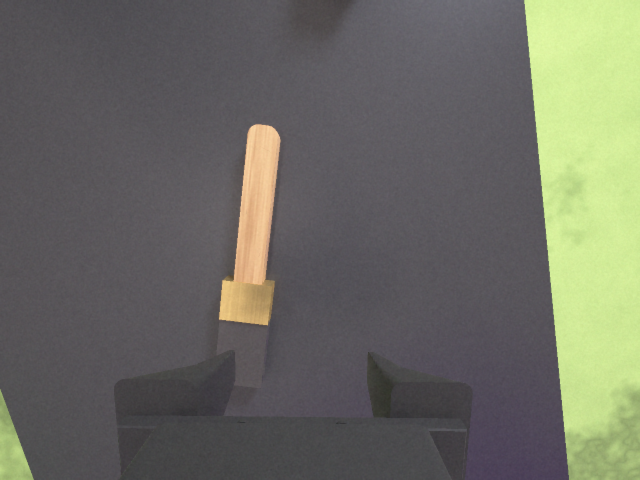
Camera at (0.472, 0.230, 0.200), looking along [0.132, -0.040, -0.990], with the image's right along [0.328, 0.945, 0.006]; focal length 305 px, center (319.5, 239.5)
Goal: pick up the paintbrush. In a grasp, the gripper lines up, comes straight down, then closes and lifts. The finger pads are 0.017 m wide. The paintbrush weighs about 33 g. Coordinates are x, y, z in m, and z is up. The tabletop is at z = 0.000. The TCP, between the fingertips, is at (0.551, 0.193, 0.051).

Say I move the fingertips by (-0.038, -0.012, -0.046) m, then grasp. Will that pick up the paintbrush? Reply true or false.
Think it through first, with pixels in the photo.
Open fingertips: (215, 281) and (320, 283)
Their height above the table: 0.005 m
Way in: clear.
The fingers overlap it by 0.008 m from their tips.
Width at the pads: 0.031 m
Once gripped, the pads press on it head-on.
Weight: about 33 g
Center of mass: (250, 275), 0.005 m horizontally from the middle of where it's gripped
The pads can hold that.
Answer: true

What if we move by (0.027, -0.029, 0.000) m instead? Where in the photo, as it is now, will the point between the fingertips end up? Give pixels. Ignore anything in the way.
(268, 425)

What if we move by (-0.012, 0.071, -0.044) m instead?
(402, 278)

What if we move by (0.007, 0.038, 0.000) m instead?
(374, 355)

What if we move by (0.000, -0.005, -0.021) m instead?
(294, 349)

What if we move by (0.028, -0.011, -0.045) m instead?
(304, 371)

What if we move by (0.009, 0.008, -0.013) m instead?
(320, 361)
